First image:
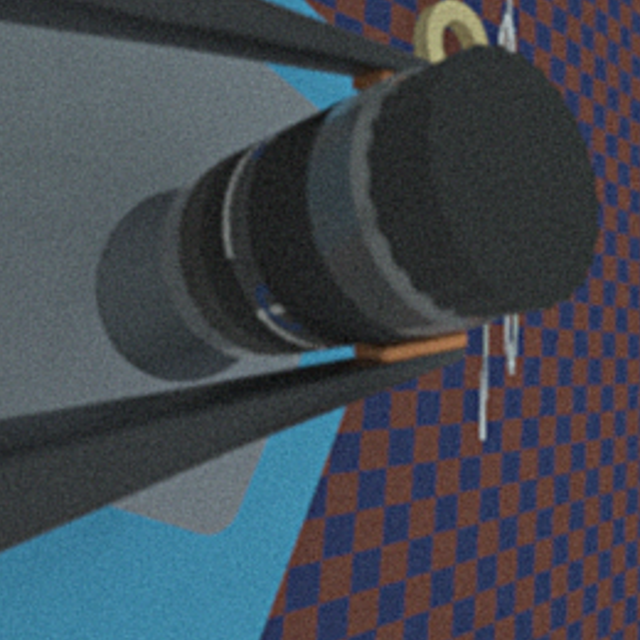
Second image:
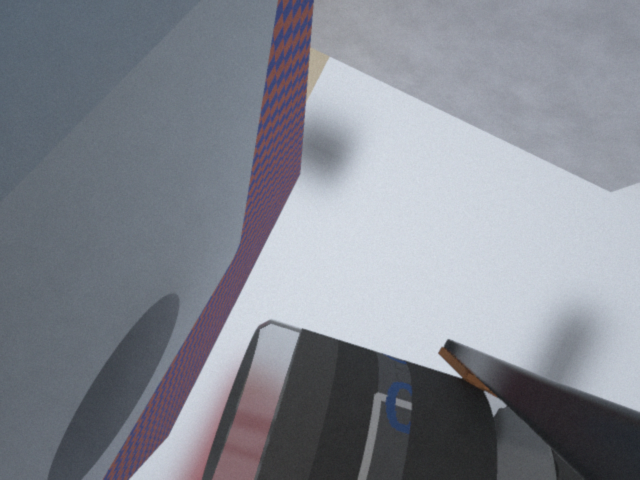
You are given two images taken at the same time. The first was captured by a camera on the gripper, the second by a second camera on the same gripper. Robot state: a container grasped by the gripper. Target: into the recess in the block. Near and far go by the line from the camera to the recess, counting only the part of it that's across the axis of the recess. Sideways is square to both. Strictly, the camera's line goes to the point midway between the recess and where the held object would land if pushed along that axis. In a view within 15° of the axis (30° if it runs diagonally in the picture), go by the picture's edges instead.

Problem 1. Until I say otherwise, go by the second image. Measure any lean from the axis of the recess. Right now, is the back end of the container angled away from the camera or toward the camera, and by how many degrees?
Toward the camera, 4 degrees
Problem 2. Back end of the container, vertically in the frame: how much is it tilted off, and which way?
8°, up
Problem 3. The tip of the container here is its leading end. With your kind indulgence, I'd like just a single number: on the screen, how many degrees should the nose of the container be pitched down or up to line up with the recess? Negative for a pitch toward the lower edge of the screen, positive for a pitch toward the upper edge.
+8°
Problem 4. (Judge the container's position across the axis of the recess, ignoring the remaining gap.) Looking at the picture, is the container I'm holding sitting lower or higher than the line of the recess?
higher
